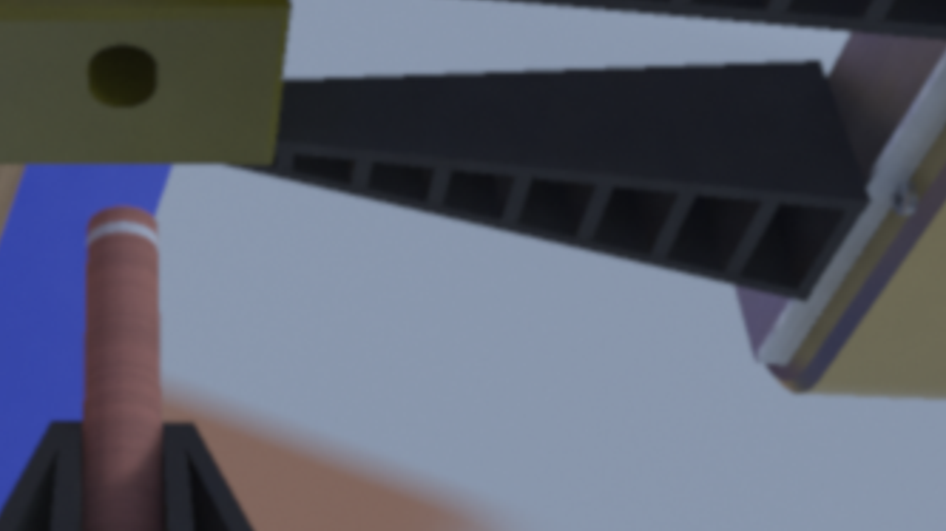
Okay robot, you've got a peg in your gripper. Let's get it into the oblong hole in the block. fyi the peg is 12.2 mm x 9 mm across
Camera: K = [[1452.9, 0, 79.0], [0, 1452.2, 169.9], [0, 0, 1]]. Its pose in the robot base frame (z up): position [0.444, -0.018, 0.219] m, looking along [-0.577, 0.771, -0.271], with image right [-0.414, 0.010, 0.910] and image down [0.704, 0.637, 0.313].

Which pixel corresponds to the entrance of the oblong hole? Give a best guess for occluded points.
(122, 77)

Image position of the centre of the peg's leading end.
(122, 235)

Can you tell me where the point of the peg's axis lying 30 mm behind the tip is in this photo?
(122, 447)

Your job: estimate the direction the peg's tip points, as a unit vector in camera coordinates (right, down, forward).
[0.02, -0.77, 0.64]

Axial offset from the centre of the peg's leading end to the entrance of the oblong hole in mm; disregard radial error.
27.4 mm

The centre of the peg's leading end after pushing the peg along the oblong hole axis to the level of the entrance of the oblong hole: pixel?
(122, 77)

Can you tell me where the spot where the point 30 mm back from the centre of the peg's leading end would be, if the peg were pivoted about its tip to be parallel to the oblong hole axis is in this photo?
(122, 447)

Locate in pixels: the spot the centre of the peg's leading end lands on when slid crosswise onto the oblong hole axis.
(122, 235)

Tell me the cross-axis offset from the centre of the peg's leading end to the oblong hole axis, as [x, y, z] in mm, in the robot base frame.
[0.0, 0.0, 0.0]

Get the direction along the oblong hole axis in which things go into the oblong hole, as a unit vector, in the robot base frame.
[-0.92, 0.00, -0.40]

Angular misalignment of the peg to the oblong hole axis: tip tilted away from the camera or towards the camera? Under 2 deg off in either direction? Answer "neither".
neither

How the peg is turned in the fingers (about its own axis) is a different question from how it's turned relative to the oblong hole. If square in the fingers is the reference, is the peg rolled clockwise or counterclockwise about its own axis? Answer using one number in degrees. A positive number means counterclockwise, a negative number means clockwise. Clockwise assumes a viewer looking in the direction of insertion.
0
